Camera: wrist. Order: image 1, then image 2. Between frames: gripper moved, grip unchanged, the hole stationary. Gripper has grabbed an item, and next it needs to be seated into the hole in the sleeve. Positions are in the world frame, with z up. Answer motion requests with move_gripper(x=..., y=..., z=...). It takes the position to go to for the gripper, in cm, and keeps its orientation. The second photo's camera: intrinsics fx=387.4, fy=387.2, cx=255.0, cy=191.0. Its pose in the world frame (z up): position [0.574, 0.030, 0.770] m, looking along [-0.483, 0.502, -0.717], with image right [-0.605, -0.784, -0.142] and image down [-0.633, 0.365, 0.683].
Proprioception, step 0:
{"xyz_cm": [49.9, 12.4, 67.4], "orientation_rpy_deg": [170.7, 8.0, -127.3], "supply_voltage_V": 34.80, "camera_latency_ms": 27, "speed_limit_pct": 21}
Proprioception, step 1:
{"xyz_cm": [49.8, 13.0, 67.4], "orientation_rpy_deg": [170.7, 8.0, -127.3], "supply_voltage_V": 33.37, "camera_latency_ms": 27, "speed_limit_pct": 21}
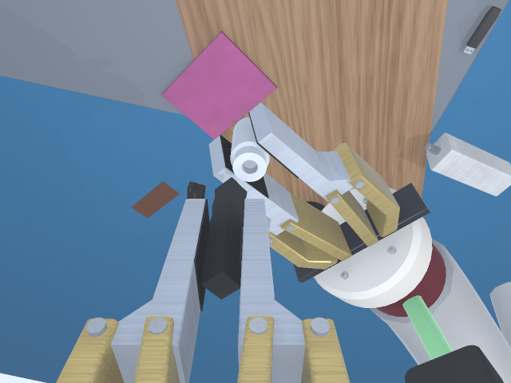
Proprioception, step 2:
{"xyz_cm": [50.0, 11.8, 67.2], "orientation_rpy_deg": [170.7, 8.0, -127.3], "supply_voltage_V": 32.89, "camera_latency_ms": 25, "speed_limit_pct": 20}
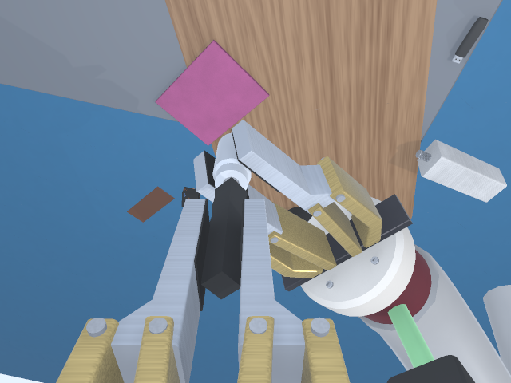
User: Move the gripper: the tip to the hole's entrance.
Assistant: move_gripper(x=50.0, y=11.8, z=67.2)
